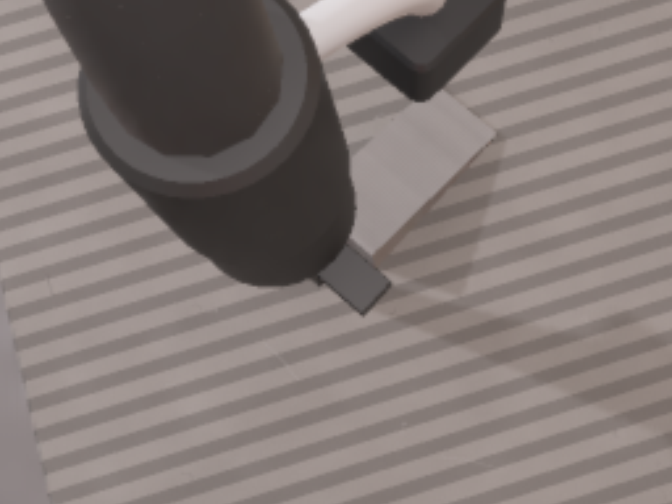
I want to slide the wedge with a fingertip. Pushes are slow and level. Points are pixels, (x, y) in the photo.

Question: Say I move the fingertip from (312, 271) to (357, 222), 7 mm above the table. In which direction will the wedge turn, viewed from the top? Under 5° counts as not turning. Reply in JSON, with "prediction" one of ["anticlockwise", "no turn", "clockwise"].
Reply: {"prediction": "no turn"}
